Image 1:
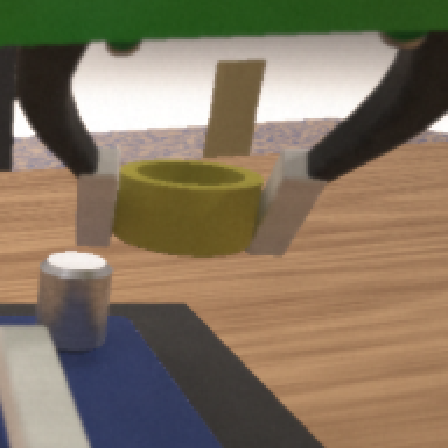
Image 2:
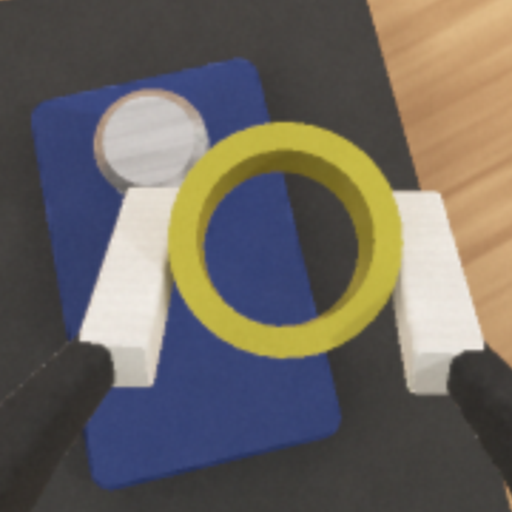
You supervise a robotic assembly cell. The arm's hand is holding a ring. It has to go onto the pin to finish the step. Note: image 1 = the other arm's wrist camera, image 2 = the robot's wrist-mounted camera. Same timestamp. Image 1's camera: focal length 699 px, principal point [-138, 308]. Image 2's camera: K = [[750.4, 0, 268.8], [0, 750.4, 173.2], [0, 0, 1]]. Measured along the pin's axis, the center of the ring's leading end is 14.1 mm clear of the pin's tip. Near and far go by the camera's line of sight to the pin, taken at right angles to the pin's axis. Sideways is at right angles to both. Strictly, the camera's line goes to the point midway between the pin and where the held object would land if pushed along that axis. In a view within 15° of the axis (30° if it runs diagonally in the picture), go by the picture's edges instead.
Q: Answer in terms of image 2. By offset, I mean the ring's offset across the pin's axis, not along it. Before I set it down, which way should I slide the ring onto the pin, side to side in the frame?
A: Left
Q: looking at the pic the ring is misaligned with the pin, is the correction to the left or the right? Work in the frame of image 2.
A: to the left
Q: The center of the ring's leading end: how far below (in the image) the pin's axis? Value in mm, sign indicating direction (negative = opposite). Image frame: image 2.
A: 20
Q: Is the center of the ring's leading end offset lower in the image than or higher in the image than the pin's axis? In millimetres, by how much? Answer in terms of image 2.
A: 20 mm lower
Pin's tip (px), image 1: [76, 260]
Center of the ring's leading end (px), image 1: [178, 236]
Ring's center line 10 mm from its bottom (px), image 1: [185, 194]
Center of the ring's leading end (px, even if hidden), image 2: [281, 247]
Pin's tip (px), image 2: [148, 139]
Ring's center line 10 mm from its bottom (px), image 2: [284, 240]
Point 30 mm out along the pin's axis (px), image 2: [112, 79]
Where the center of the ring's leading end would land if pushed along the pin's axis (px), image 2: [280, 258]
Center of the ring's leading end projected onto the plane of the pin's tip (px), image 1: [170, 291]
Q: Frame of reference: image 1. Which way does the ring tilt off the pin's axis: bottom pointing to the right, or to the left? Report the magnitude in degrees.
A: 1° left
